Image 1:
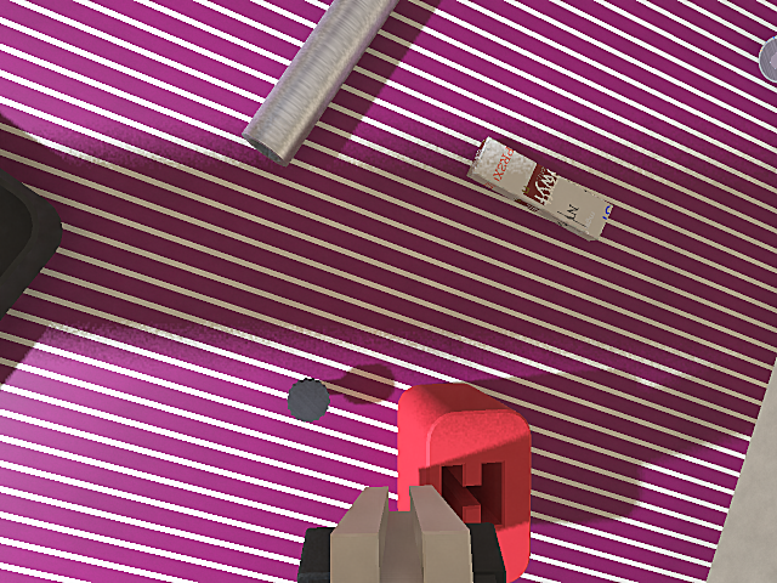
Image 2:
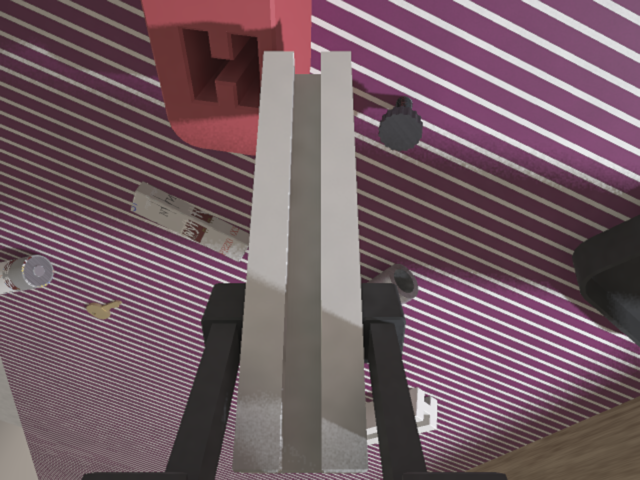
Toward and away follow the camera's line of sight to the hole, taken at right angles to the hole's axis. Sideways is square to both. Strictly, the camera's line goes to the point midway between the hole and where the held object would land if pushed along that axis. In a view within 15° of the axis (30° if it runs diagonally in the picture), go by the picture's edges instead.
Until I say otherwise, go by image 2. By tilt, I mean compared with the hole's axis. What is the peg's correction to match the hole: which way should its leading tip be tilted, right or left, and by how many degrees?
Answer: Right, 19 degrees

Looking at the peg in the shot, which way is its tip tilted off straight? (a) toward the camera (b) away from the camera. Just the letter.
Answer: a

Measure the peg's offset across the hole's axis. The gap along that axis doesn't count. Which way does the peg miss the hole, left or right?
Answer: right

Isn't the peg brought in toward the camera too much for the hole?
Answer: Yes

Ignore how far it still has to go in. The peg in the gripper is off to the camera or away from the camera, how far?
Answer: To the camera, 20.3 mm.
